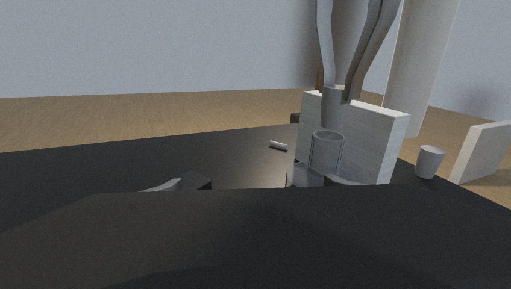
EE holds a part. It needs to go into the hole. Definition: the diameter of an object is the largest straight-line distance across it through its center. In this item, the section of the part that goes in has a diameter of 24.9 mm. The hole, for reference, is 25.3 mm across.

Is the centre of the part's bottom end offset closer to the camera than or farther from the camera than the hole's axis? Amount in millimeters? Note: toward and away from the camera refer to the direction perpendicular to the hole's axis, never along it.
Can't tell exactly from this view: probably between 2 mm farther and 15 mm farther. I'd look again from closer, or from another side.
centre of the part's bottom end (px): (331, 126)
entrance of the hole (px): (328, 135)
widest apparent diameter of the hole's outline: 28 px
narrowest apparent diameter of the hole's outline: 9 px
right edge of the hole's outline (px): (342, 137)
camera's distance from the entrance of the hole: 23.6 cm
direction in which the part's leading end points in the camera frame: [-0.04, 0.91, 0.41]
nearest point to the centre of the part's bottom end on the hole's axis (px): (330, 128)
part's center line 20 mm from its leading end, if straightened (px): (335, 105)
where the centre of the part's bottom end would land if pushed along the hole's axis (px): (330, 133)
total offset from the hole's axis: 7 mm
